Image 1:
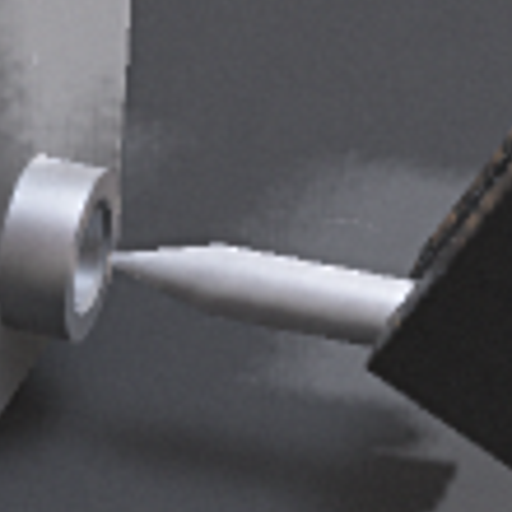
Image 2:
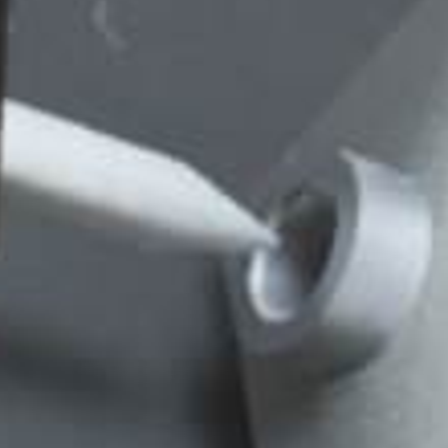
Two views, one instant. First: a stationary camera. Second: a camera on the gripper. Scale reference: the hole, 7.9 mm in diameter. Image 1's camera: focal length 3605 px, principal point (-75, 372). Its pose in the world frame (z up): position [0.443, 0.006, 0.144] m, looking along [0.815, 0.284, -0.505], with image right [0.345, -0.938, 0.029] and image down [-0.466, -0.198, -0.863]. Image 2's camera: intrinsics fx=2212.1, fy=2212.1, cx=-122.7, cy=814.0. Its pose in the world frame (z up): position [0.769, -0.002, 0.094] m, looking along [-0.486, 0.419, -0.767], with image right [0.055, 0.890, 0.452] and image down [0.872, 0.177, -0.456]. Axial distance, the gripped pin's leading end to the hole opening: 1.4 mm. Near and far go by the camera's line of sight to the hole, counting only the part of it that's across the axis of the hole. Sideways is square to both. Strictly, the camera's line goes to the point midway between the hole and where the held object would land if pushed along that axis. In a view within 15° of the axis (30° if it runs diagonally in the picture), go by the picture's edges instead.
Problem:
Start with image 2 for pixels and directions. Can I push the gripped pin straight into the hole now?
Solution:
Yes. It's lined up and straight, so slide it straight in.
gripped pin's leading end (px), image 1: (110, 259)
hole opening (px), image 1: (93, 255)
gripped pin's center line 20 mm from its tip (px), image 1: (371, 310)
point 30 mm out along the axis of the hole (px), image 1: (486, 333)
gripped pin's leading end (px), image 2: (274, 244)
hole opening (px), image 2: (292, 251)
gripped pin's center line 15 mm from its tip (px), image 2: (70, 173)
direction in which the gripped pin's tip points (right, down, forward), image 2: [0.89, 0.17, 0.42]
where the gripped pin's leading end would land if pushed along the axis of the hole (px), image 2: (292, 250)
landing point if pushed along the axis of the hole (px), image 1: (93, 256)
